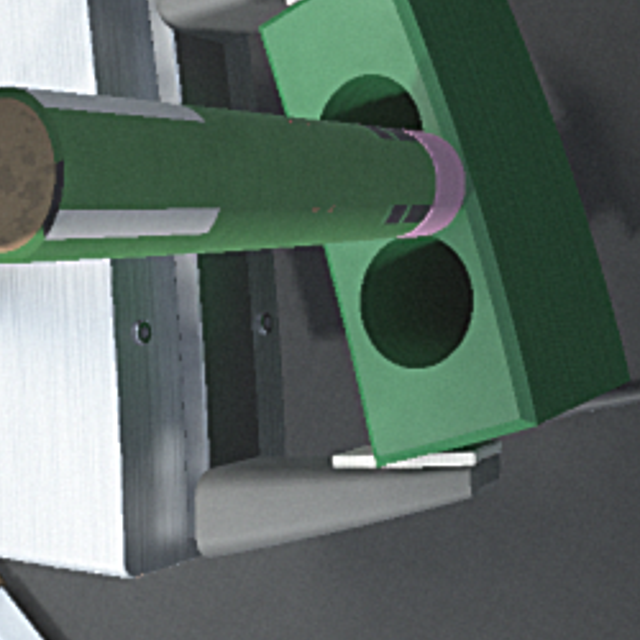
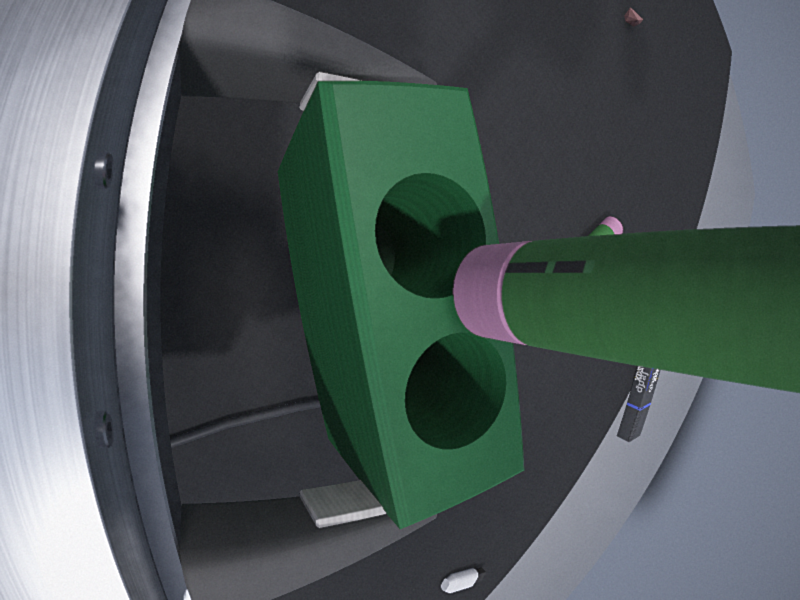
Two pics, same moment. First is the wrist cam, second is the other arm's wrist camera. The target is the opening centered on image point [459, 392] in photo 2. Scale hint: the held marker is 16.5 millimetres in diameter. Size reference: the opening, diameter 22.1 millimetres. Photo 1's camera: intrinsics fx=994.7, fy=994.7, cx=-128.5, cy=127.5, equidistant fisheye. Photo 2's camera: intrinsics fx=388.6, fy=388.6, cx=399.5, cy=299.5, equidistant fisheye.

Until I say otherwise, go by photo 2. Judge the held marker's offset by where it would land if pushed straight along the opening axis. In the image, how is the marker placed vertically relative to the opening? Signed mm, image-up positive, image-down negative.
+19 mm

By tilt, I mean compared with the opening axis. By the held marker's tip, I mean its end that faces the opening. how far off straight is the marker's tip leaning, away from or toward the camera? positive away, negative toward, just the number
-4°

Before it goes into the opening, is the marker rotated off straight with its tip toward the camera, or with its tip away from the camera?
It's rotated with its tip toward the camera.

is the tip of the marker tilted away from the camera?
no

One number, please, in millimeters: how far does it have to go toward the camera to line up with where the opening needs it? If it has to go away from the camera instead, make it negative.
+1 mm

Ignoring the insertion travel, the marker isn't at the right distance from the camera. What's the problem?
It's too far from the camera.
